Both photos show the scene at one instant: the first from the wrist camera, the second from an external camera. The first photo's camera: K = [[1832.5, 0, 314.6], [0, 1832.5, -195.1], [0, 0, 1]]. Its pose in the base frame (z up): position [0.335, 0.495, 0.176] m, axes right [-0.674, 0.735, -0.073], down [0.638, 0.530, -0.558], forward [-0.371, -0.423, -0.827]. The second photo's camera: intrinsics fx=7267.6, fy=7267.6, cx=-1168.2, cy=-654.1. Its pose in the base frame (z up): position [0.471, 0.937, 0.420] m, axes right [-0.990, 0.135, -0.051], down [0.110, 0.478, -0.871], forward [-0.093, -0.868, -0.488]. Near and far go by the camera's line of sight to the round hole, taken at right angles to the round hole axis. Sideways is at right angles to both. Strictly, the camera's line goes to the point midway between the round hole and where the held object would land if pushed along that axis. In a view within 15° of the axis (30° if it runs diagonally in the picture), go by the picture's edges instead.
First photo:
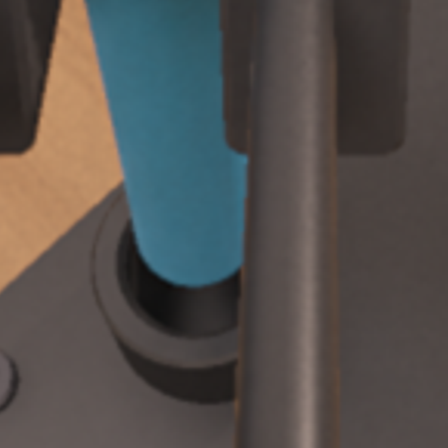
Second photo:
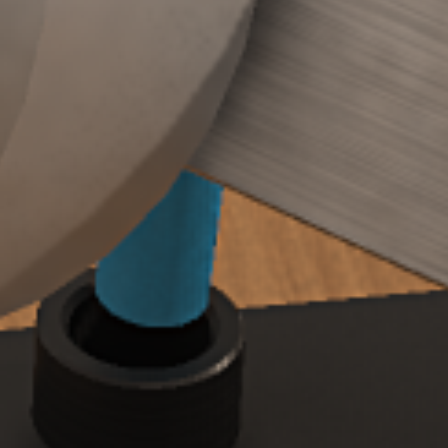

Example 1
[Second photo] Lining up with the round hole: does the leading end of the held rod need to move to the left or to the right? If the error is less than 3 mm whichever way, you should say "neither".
neither
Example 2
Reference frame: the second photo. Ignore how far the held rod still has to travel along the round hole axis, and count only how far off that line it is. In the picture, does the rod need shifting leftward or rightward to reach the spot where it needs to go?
It needs shifting leftward.
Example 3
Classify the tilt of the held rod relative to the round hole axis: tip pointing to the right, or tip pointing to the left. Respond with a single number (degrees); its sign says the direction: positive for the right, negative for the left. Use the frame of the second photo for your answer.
-4
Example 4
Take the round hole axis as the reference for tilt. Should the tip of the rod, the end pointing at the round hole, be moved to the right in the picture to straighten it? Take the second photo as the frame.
Yes
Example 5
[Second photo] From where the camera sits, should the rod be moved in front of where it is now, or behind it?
in front
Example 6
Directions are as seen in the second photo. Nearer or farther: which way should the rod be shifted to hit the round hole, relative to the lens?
Nearer
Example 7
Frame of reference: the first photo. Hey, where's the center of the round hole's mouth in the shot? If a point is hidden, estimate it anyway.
[198, 256]
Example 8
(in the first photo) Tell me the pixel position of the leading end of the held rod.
[196, 226]
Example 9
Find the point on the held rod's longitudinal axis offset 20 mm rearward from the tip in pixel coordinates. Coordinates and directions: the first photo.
[181, 125]
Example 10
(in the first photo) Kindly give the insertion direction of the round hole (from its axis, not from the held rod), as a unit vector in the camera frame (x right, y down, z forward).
[0.07, 0.56, 0.83]
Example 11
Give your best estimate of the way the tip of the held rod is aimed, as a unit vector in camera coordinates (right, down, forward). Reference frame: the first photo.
[0.00, 0.56, 0.83]
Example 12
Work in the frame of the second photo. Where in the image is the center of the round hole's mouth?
[140, 321]
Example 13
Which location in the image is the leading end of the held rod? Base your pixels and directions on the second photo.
[151, 290]
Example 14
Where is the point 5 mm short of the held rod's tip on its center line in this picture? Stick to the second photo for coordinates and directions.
[157, 245]
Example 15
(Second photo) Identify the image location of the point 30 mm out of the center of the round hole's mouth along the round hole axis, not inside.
[153, 37]
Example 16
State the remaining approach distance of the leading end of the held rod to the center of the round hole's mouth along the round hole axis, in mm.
2 mm
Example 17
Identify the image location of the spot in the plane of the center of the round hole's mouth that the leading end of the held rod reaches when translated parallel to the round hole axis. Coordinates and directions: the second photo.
[150, 312]
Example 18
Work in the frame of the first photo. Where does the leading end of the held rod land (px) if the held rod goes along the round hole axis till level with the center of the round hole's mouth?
[200, 237]
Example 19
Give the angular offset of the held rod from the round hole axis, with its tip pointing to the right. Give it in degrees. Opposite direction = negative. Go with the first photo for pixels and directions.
-4
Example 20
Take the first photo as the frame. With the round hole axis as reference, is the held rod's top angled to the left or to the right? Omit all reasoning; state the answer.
Right
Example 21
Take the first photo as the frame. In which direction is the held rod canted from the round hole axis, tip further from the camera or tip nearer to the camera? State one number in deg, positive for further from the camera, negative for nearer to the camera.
2
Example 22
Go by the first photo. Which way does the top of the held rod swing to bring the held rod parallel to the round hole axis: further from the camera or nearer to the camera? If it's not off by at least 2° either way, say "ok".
ok
